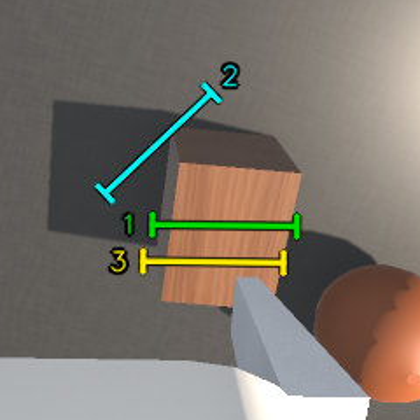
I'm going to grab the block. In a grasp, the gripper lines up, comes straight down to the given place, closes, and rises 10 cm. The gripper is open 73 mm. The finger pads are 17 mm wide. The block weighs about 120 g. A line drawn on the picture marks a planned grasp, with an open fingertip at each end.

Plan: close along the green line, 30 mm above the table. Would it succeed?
Yes
